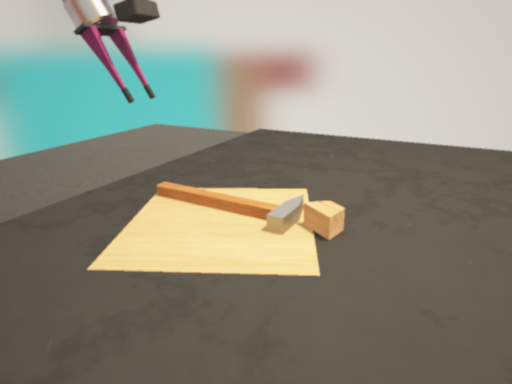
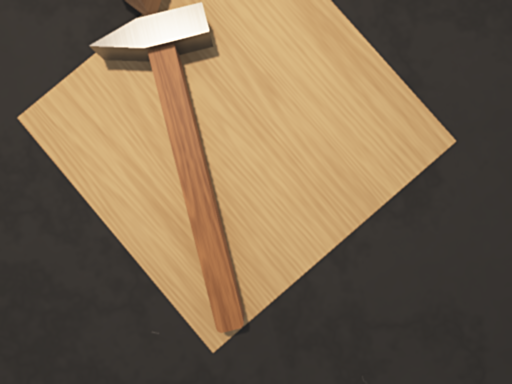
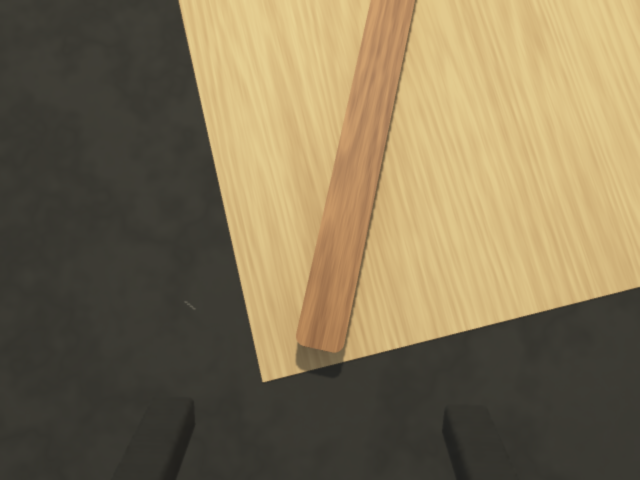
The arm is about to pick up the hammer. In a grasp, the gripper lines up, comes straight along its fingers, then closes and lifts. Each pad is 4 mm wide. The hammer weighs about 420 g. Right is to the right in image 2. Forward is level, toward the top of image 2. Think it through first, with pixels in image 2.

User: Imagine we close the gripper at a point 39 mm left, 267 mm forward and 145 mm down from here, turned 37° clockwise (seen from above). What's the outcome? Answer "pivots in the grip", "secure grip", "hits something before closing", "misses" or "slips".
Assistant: Open fingertips: [165, 12] and [223, 23]
Their height above the table: 16 mm
Way in: a finger hits the hammer at [159, 15].
Answer: hits something before closing
